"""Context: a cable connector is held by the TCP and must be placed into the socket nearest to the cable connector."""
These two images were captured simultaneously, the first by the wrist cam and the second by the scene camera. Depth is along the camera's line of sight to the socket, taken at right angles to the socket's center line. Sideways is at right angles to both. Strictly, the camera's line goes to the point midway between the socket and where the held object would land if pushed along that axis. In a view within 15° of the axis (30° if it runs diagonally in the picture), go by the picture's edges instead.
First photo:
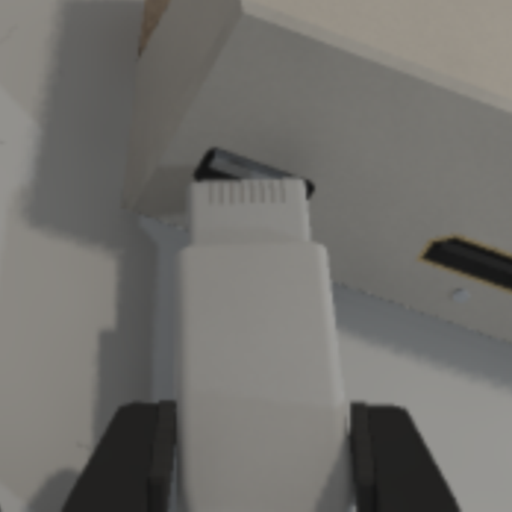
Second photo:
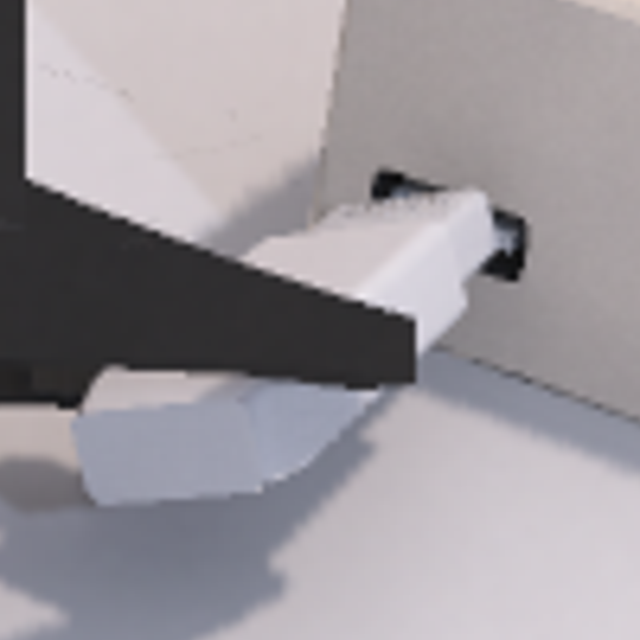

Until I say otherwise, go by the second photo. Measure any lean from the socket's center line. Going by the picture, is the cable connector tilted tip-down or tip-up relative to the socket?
tip-up

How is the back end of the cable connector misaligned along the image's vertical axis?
Tilted down

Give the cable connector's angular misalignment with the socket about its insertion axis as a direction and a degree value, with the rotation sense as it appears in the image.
anticlockwise 24 deg

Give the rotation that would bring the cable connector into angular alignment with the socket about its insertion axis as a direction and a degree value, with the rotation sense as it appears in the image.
clockwise 24 deg

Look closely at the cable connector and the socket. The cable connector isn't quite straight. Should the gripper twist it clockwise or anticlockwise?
clockwise

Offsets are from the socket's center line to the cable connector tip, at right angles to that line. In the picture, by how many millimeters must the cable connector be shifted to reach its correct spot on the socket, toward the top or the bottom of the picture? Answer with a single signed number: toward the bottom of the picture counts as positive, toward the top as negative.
+1.3 mm

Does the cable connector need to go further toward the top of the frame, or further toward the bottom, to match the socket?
Further toward the bottom

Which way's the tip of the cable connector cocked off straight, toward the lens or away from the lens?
Away

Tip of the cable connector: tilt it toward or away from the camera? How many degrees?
Toward, 3°
